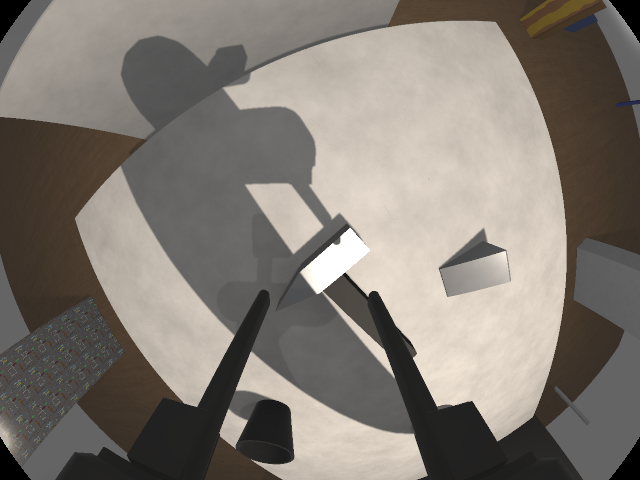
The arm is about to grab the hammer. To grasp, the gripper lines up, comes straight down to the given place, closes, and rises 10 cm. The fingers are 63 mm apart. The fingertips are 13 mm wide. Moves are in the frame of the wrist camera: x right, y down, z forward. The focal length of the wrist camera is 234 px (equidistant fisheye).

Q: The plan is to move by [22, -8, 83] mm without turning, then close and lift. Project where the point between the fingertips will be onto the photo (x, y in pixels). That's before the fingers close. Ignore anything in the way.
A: [341, 270]

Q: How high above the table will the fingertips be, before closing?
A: 16 mm

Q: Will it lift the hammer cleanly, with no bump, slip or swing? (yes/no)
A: no

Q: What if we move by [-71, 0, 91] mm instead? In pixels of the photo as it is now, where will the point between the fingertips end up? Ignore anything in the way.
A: [251, 276]

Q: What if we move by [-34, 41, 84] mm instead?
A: [285, 317]

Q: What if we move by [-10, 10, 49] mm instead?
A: [306, 297]

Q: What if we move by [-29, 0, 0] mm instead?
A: [273, 299]

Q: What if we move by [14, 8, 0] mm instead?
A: [340, 311]

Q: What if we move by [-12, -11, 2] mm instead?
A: [300, 282]

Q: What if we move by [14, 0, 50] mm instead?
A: [335, 285]

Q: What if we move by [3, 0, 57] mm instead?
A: [322, 283]
